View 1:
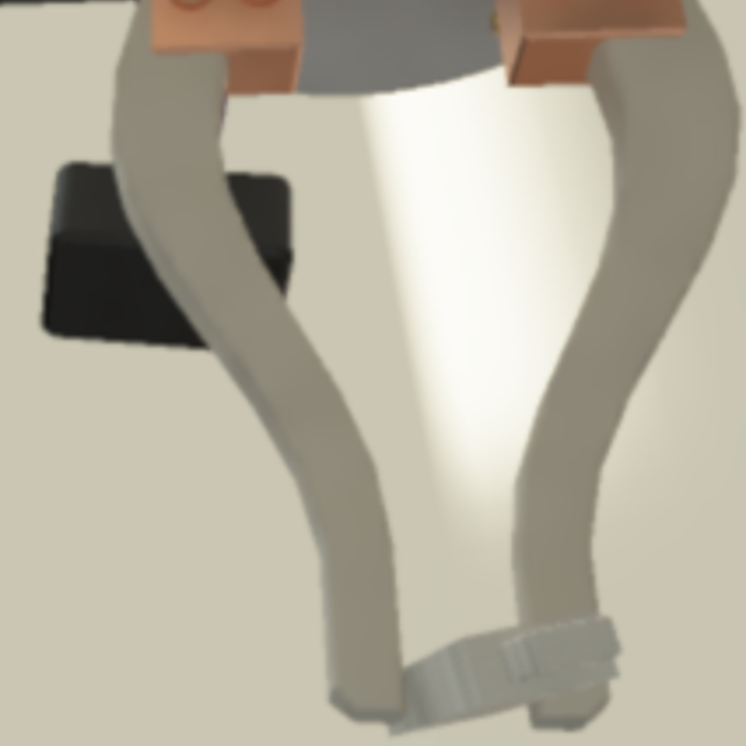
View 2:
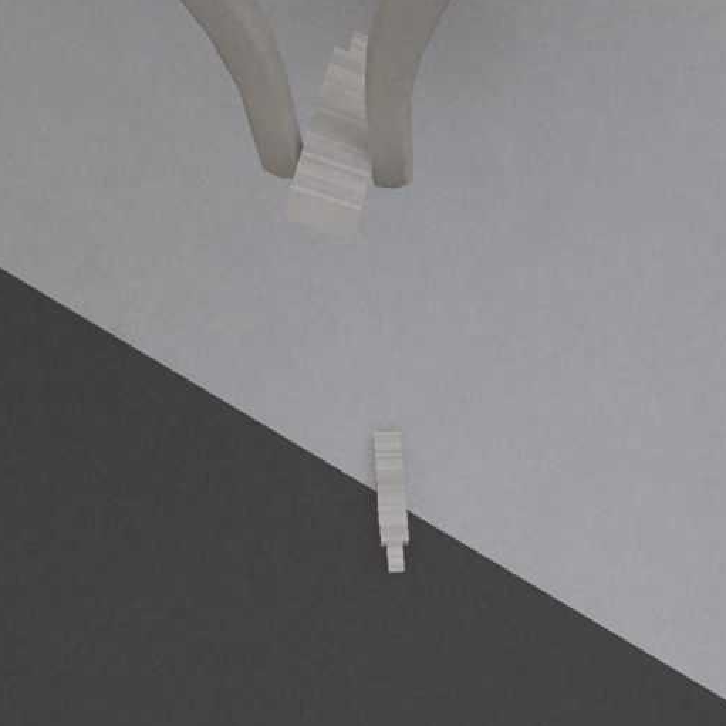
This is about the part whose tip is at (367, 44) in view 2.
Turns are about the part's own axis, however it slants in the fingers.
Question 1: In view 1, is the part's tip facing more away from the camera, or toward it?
Toward

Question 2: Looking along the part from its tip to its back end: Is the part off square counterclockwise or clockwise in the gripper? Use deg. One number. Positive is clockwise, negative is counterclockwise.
-15
